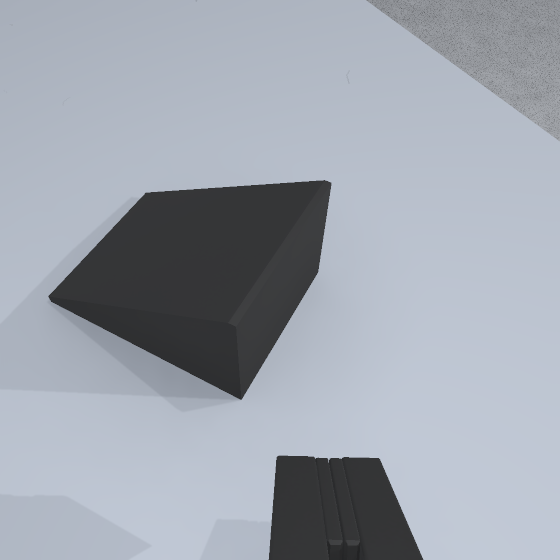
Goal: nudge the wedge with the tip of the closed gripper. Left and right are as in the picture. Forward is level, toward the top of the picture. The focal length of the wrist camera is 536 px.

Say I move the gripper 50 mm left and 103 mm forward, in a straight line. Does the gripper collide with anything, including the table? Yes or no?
Yes

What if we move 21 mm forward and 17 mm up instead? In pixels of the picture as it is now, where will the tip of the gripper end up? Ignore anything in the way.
(329, 359)
